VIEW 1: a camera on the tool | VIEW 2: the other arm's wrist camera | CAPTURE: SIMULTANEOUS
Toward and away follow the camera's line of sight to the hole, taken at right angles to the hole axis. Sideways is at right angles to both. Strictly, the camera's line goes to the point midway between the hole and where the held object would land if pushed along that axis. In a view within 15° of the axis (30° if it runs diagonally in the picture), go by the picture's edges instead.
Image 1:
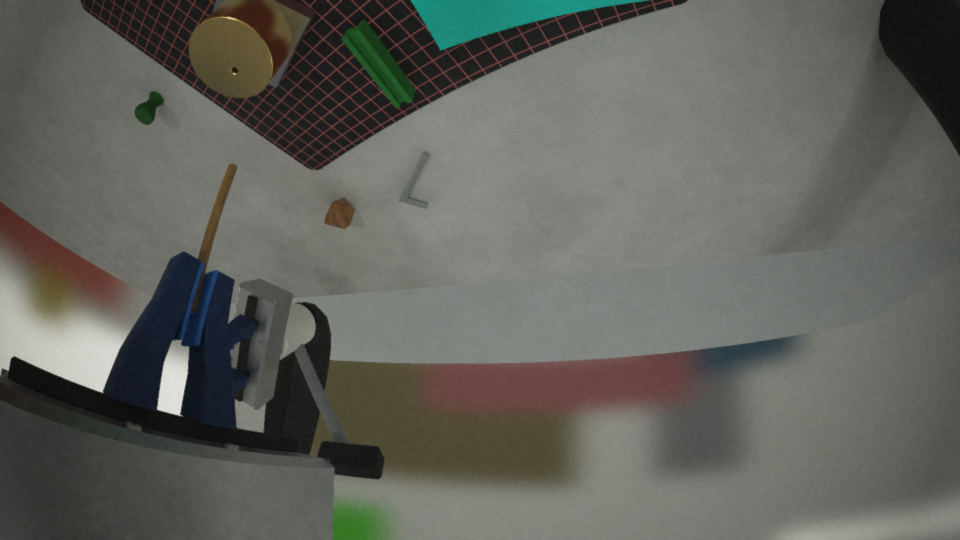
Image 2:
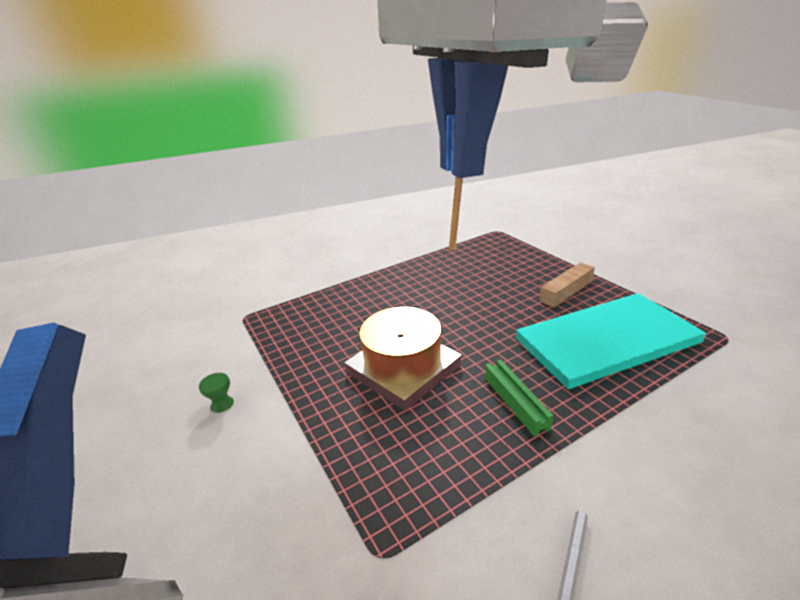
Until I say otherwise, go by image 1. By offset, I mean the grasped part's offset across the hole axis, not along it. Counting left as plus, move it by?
26.3 mm
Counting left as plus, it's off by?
-26.3 mm
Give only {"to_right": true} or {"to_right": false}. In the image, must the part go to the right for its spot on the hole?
{"to_right": false}
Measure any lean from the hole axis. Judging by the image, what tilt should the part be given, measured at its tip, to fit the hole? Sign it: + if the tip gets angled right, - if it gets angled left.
5°
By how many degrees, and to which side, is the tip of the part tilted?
5° to the left
